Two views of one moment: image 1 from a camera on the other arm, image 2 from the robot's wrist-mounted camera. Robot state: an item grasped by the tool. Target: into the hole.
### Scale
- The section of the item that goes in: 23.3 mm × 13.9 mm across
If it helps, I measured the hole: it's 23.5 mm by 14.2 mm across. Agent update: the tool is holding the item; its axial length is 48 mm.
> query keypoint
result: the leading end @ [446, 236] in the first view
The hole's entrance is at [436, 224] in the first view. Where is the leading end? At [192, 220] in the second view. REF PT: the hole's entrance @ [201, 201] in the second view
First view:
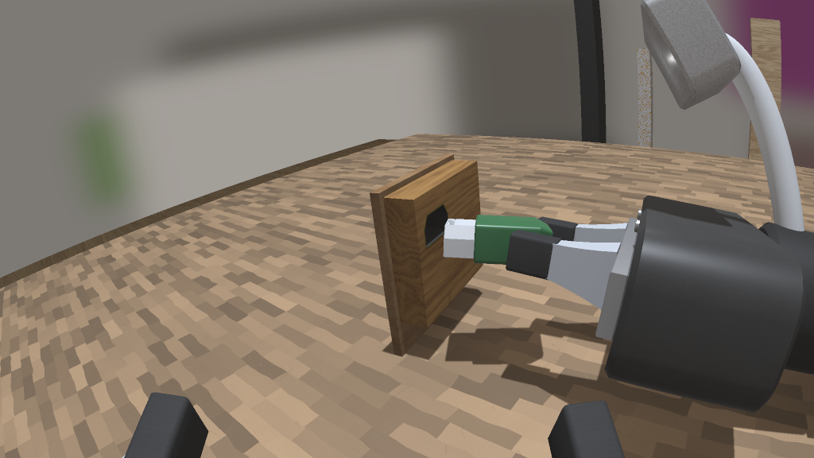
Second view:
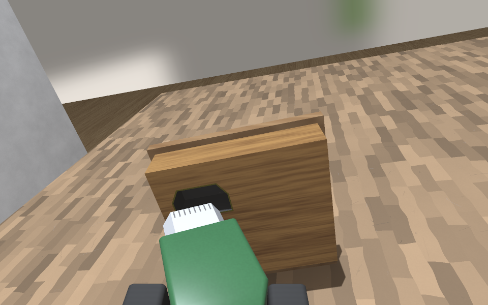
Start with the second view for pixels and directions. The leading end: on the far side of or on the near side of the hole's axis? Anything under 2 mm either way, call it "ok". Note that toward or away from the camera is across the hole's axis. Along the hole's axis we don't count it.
far side

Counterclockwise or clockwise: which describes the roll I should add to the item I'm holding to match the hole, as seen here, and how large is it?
Counterclockwise, 12°.

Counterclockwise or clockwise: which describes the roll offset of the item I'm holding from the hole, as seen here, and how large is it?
Clockwise, 12°.

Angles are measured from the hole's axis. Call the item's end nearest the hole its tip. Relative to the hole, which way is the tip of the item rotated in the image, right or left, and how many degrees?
Left, 21 degrees

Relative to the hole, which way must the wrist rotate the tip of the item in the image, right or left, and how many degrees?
Right, 21 degrees

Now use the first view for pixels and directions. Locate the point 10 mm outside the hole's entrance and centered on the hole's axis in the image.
[455, 226]

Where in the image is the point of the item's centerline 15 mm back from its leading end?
[478, 237]

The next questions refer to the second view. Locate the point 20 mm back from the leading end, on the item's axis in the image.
[204, 256]

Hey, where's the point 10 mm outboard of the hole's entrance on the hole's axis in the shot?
[197, 217]

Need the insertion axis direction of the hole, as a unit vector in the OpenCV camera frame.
[0.00, -0.47, 0.88]

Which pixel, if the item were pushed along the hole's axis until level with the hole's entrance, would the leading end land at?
[194, 210]

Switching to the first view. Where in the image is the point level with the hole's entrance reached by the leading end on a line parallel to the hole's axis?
[433, 234]
